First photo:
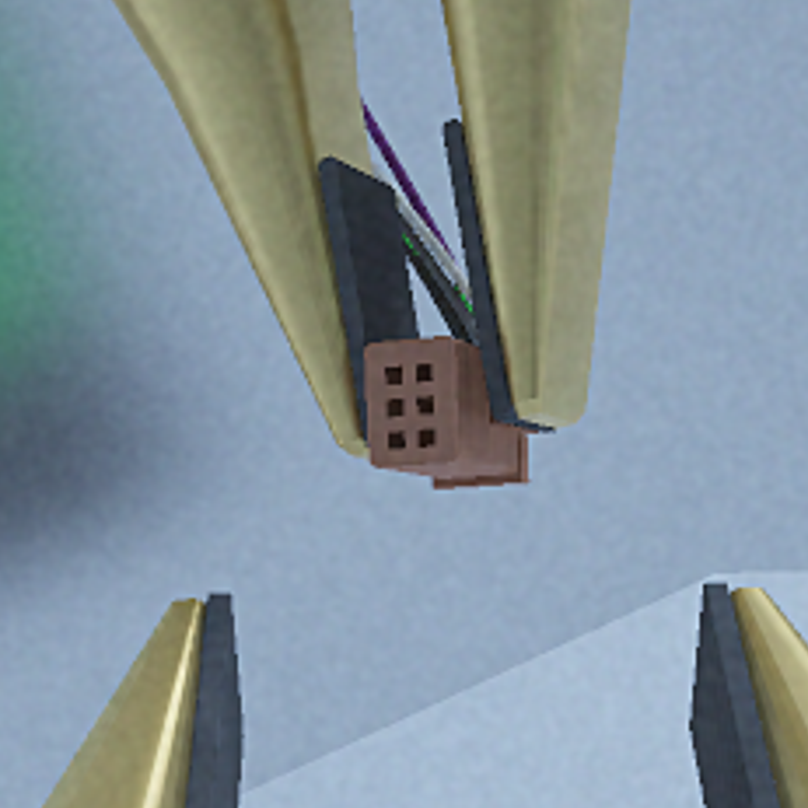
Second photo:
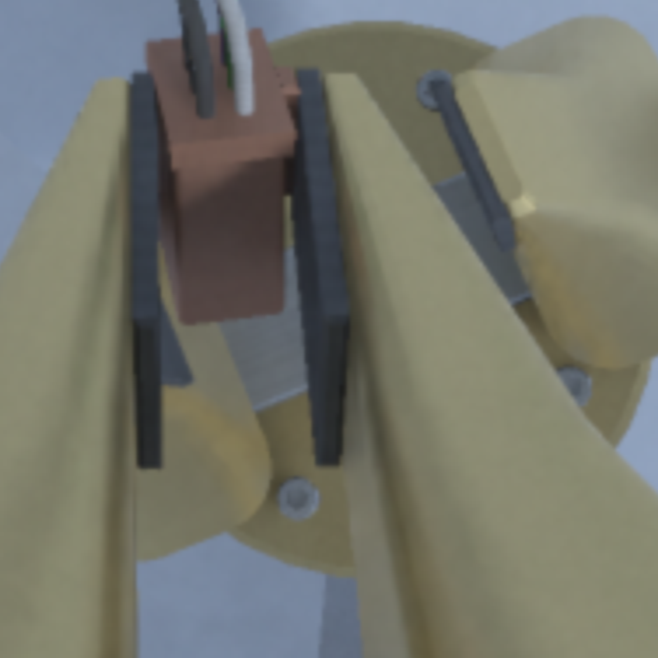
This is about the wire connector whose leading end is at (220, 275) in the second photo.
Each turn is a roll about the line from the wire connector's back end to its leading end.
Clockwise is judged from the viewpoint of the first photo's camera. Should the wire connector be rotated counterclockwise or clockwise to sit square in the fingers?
counterclockwise
